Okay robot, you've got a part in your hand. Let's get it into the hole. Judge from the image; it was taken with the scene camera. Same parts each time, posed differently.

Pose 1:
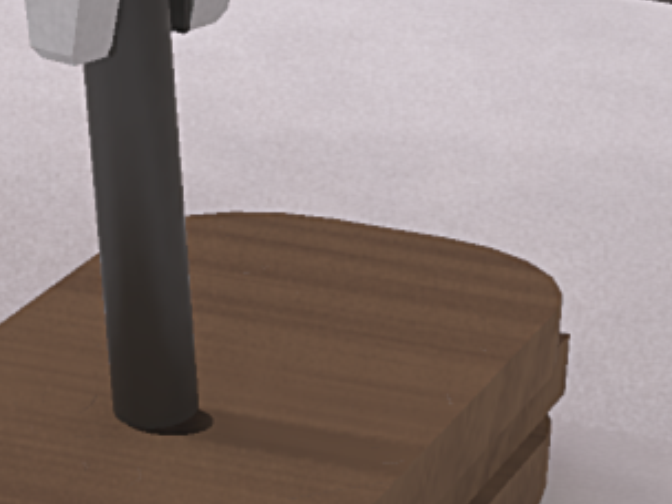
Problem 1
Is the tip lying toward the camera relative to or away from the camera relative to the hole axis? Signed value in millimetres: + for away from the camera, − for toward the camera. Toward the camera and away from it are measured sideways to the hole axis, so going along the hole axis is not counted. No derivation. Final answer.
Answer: 0.7
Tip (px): (156, 406)
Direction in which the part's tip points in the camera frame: [0.00, 0.87, 0.49]

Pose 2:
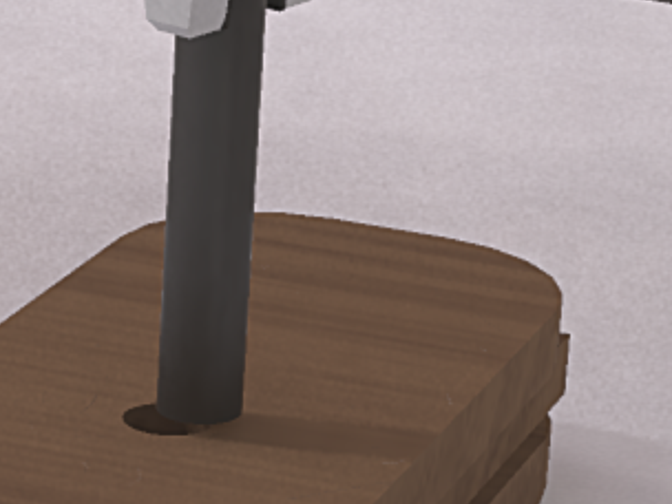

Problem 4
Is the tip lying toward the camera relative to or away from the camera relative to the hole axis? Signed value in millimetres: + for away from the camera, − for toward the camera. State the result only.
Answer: -0.5
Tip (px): (199, 409)
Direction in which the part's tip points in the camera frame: [-0.10, 0.94, 0.33]
